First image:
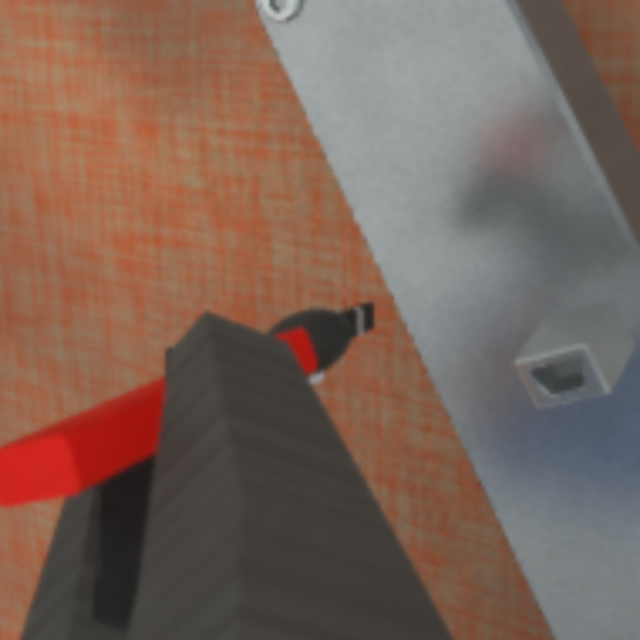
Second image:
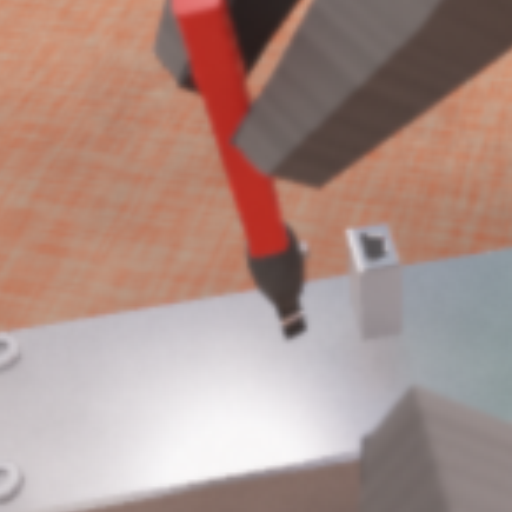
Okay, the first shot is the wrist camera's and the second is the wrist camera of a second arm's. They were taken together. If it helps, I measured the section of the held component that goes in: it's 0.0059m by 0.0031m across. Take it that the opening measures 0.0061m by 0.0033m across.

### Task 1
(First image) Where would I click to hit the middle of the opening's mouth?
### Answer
(560, 378)

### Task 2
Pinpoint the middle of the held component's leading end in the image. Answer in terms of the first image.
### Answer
(357, 319)

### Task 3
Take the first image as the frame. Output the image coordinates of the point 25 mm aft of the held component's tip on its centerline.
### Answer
(235, 376)

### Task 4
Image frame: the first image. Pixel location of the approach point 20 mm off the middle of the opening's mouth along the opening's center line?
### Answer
(507, 462)

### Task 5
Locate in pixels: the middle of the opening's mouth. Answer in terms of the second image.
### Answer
(374, 246)

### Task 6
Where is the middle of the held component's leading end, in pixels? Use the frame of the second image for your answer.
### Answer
(293, 322)

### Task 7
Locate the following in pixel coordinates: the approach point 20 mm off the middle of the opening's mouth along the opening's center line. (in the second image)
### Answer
(372, 137)

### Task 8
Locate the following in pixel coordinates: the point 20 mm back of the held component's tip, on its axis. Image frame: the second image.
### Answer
(261, 212)

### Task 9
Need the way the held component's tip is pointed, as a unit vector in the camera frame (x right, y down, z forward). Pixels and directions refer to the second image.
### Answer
[0.17, 0.73, 0.66]

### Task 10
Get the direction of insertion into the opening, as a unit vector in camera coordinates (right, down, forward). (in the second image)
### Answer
[0.03, 0.76, 0.65]

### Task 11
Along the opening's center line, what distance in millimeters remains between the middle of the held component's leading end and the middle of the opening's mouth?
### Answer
6.1 mm

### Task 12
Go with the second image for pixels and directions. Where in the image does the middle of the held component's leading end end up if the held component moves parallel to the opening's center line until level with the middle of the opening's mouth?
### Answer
(296, 354)

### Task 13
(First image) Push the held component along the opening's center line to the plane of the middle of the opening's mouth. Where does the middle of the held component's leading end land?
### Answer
(377, 301)

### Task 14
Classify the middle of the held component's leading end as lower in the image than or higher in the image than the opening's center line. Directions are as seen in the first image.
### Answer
Higher

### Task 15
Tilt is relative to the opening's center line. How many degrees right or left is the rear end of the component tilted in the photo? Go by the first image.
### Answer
5° left.

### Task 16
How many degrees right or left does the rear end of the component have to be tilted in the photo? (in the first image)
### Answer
5° right.

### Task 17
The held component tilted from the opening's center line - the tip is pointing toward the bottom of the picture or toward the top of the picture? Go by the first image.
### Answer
Down

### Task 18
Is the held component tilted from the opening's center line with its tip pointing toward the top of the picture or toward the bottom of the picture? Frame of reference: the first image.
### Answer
Down
